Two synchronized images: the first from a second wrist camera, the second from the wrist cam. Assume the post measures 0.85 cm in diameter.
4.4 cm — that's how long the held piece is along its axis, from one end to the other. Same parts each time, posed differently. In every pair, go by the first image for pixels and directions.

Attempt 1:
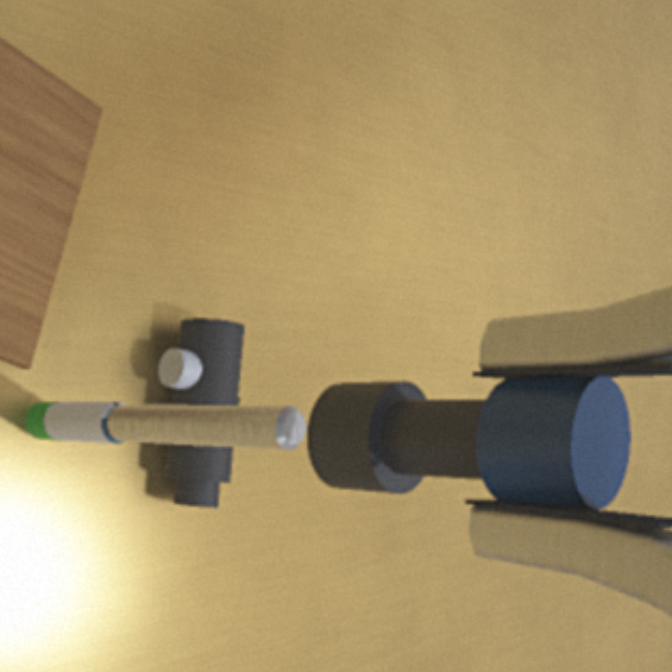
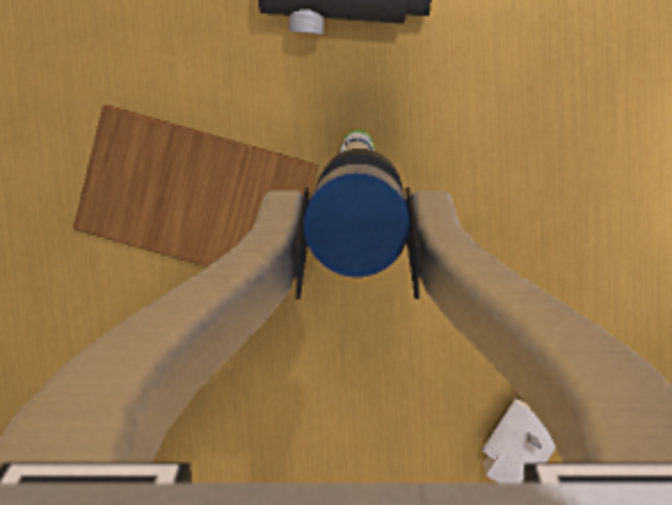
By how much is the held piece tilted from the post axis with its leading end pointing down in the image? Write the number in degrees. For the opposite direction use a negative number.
0.5

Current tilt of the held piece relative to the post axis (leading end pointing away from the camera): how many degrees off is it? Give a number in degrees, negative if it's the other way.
0.2

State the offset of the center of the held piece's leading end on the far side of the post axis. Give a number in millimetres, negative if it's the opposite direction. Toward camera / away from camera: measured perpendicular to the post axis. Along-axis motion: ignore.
-1.8

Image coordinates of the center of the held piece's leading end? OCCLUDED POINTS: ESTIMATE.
[340, 435]

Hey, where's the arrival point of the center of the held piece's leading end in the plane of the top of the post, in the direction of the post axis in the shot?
[288, 434]

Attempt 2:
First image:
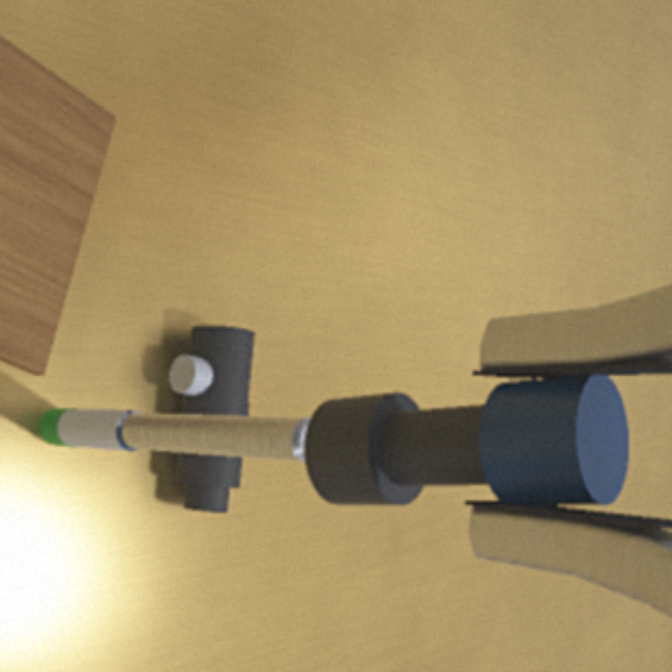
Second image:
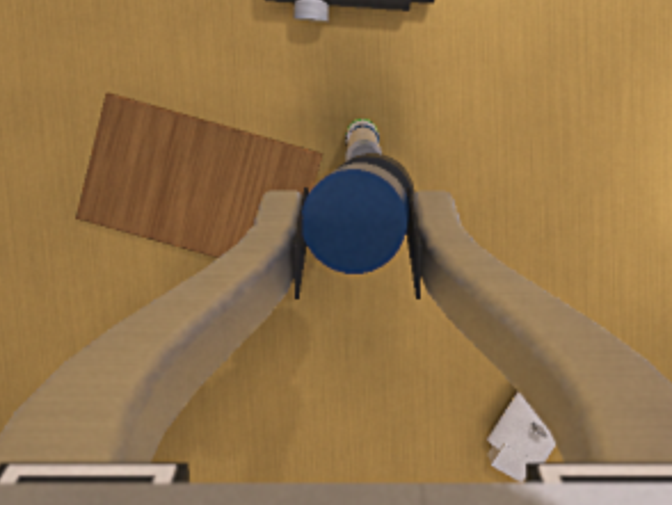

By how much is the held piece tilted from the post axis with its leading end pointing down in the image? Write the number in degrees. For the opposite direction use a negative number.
5.4

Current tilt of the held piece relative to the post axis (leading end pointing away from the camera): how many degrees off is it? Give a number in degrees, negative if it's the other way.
-1.7

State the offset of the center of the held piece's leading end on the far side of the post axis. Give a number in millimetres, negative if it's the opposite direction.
-7.2

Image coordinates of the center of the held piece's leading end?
[336, 451]

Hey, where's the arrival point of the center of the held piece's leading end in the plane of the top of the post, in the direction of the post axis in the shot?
[285, 448]
